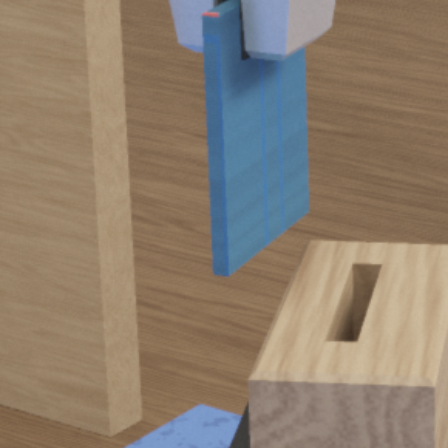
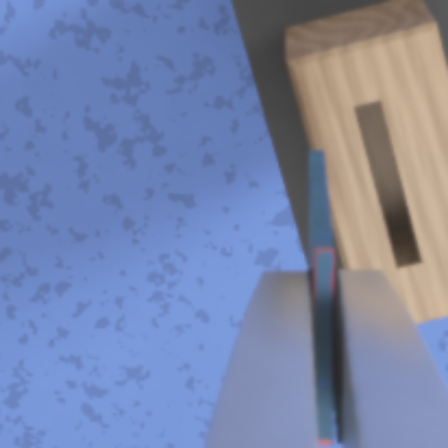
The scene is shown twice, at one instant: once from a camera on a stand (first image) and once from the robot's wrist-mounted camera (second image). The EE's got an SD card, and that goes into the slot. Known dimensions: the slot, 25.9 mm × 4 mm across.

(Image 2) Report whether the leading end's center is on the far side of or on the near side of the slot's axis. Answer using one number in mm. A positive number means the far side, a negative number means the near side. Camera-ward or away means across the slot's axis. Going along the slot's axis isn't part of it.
2.0

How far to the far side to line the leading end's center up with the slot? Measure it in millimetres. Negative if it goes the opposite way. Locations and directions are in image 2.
-2.0

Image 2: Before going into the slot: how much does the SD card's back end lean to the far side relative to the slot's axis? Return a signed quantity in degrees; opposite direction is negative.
0

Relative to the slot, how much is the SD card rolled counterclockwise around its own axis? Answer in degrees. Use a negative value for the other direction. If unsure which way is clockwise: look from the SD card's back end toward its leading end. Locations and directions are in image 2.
-15

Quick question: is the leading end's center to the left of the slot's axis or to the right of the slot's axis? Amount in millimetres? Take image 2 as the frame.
left, 11.1 mm

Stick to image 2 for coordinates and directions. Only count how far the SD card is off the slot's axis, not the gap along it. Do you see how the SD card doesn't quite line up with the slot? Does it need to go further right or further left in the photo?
It needs to go further right.
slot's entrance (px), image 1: (354, 300)
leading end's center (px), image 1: (263, 242)
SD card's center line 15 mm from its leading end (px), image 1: (259, 127)
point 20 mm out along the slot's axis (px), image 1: (353, 149)
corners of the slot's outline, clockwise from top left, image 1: (352, 263), (382, 264), (357, 342), (324, 341)
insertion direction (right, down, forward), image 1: [-0.02, 0.93, 0.37]
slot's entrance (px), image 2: (388, 186)
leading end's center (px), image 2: (316, 232)
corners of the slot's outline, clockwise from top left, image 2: (353, 106), (380, 99), (422, 262), (396, 269)
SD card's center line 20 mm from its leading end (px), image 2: (320, 299)
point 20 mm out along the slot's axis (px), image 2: (403, 243)
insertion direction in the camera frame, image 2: [0.00, -0.24, 0.97]
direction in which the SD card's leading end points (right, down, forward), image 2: [0.00, -0.24, 0.97]
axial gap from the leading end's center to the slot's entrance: 7.7 mm
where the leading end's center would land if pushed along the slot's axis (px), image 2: (314, 210)
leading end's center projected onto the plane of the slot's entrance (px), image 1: (264, 300)

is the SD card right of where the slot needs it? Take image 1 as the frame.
no
